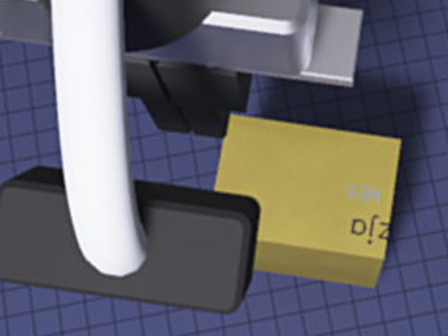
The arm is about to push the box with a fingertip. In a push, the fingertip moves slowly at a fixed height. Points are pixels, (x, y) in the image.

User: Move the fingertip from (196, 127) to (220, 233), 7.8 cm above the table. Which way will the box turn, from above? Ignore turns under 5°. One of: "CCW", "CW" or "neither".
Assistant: CCW
